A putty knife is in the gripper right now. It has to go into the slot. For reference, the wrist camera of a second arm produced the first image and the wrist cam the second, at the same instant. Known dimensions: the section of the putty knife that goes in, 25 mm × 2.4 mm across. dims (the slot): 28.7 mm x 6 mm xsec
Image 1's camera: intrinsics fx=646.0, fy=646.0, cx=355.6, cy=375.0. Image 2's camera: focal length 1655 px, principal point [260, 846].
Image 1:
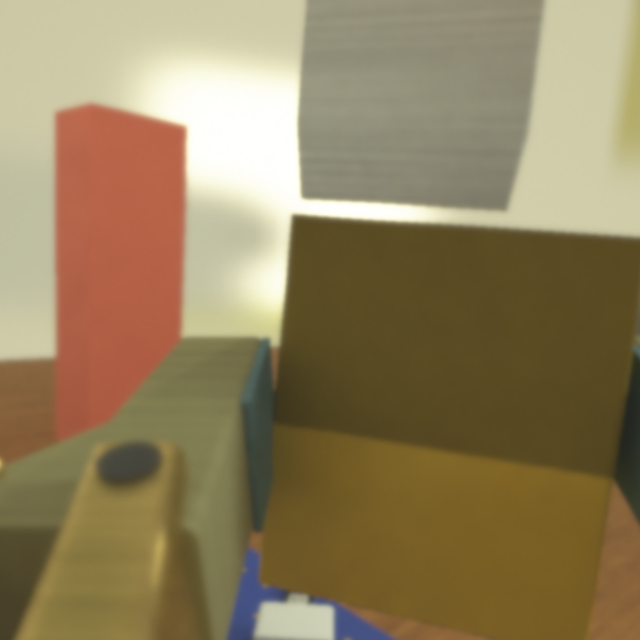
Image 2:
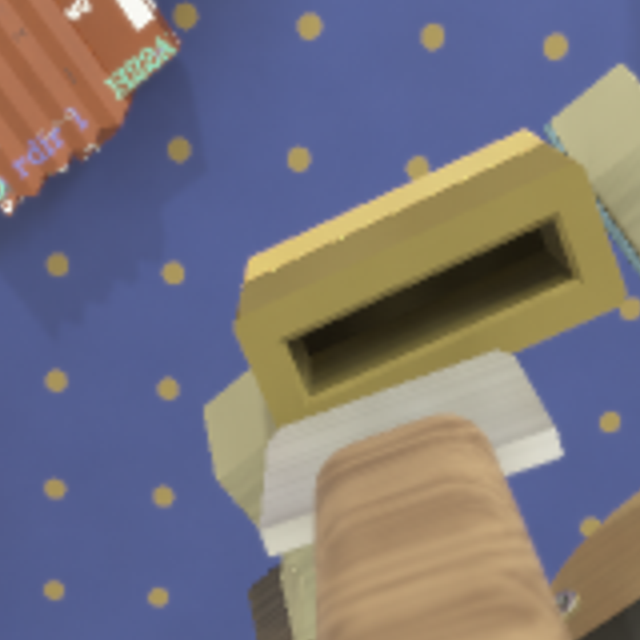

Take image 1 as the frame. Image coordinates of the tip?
[398, 204]

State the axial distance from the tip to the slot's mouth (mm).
2

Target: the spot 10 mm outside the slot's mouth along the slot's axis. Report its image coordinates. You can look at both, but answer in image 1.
[476, 141]

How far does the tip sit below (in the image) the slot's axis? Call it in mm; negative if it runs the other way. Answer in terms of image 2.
8

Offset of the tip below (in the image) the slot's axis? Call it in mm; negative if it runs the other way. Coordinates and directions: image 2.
8

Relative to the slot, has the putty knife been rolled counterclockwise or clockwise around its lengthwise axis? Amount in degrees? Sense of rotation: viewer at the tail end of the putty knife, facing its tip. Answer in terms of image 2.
4° clockwise

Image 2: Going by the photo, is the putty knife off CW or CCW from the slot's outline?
It's off 4° CW.

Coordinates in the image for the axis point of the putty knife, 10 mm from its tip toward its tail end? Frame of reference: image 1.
[409, 107]

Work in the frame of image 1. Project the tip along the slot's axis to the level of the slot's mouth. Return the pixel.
[396, 221]

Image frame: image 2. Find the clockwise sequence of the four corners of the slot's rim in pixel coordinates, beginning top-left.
[285, 343], [554, 220], [575, 279], [309, 398]

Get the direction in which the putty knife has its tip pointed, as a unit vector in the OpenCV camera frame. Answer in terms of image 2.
[0.03, -0.46, 0.89]

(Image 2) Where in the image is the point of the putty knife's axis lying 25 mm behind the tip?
[401, 456]

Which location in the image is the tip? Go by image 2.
[389, 394]

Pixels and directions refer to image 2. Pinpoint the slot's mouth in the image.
[429, 311]

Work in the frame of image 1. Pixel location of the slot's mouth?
[464, 232]

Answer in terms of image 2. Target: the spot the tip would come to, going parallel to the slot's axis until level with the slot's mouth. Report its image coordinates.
[388, 391]
